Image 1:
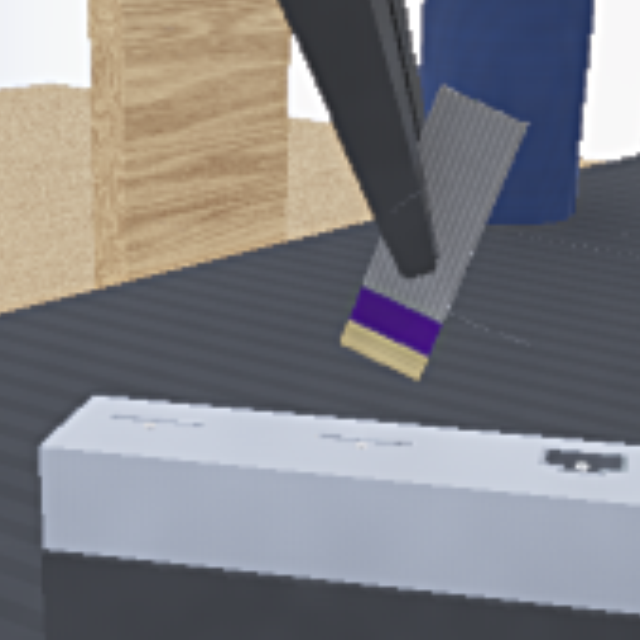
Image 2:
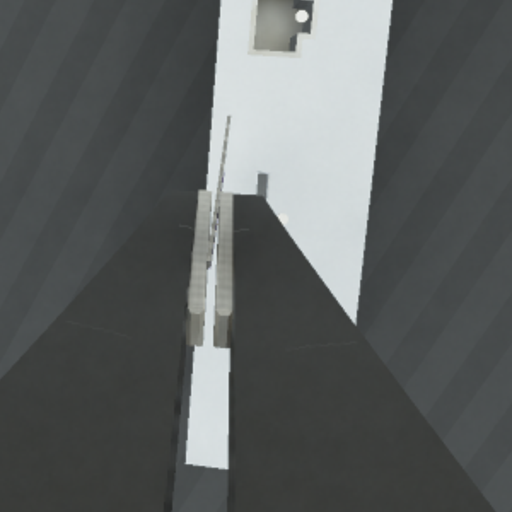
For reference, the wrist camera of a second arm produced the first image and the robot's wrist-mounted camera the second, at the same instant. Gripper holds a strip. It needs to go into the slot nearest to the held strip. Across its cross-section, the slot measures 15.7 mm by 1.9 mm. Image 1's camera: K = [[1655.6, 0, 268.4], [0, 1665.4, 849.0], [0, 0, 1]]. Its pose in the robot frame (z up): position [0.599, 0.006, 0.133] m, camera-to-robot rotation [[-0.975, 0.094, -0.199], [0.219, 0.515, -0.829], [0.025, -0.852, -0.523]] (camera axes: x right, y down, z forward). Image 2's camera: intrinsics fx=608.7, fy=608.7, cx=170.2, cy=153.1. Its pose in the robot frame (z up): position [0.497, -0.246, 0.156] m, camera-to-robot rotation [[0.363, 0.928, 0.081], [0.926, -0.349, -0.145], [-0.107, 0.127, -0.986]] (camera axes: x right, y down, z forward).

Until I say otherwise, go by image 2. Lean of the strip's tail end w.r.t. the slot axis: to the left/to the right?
right

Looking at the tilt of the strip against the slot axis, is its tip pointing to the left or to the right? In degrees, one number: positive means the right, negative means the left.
-2

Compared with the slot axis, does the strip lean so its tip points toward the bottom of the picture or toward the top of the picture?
down

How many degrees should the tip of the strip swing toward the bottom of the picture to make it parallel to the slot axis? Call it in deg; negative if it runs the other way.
-19

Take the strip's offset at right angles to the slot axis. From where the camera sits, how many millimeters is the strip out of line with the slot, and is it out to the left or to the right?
7.6 mm, to the left

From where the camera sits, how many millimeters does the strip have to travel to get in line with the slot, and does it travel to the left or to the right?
7.6 mm, to the right

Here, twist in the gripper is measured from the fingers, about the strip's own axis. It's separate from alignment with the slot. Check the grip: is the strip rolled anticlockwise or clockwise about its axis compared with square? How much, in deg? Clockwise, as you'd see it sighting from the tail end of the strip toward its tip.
5 degrees clockwise

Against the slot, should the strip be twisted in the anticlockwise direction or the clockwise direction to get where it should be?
anticlockwise

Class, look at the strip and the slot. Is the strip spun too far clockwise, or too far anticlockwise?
clockwise

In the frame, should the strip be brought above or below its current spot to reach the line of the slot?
Below

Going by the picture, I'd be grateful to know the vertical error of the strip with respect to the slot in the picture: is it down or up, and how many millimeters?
Up, 1.0 mm

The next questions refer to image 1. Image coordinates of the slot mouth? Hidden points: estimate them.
(365, 439)

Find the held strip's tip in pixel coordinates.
(379, 361)

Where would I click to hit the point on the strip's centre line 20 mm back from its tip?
(427, 244)

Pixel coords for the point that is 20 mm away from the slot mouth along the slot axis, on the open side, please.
(372, 314)

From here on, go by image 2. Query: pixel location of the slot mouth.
(259, 216)

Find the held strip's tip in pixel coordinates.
(215, 224)

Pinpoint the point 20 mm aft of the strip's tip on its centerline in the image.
(216, 211)

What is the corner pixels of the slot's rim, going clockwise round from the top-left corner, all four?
(258, 173), (268, 174), (261, 259), (250, 258)

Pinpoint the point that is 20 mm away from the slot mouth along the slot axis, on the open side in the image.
(264, 247)

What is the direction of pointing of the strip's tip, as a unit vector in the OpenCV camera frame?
[0.06, 0.20, 0.98]

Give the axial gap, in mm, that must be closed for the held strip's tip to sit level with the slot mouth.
10.8 mm

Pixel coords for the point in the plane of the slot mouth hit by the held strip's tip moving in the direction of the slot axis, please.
(217, 210)

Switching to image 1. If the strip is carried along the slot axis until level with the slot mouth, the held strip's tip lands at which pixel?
(375, 425)
